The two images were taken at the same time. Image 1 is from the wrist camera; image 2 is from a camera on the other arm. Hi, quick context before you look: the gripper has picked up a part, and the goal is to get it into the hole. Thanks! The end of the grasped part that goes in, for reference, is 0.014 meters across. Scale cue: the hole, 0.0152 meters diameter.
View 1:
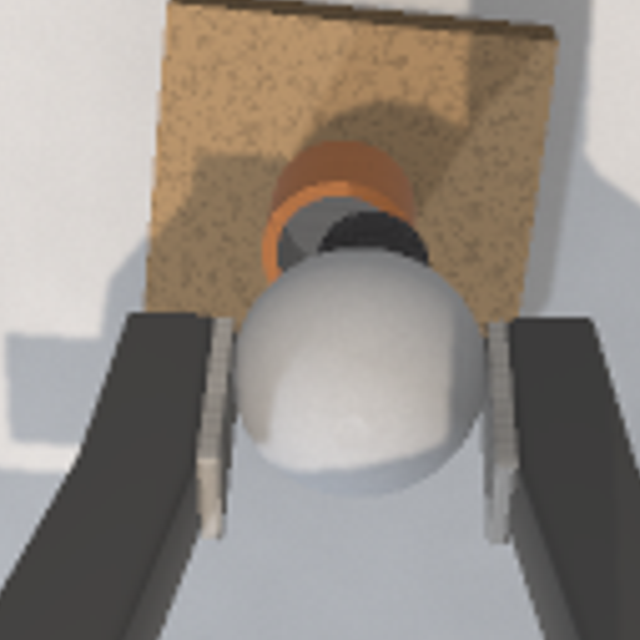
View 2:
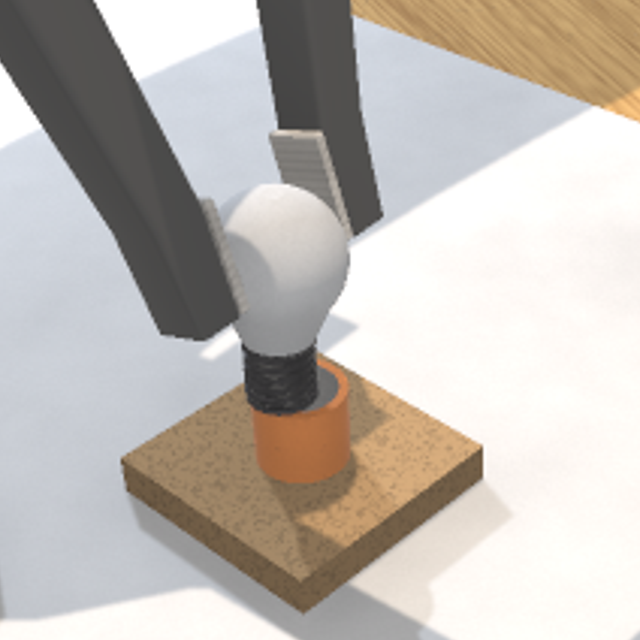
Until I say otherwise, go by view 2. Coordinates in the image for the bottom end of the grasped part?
(281, 395)
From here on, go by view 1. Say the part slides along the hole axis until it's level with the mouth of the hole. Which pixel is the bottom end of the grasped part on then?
(373, 260)
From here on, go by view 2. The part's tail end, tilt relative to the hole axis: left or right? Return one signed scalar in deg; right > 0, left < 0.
1
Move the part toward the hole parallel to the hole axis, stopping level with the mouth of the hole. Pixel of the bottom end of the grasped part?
(281, 396)
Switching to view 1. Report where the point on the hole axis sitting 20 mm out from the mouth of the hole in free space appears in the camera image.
(333, 323)
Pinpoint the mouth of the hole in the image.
(339, 253)
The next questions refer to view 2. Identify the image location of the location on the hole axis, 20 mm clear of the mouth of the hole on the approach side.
(293, 301)
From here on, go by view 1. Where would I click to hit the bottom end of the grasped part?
(373, 261)
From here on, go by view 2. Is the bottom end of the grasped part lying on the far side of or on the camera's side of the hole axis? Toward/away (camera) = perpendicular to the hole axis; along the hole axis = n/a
Camera's side
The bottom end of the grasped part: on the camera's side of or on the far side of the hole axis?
Camera's side
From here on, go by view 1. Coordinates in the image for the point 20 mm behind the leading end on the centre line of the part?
(364, 331)
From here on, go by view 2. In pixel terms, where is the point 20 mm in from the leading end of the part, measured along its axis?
(277, 306)
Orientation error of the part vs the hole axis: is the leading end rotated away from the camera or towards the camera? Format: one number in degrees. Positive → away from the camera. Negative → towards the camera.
-2
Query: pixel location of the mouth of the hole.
(299, 387)
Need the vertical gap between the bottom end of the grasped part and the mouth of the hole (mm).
0.4
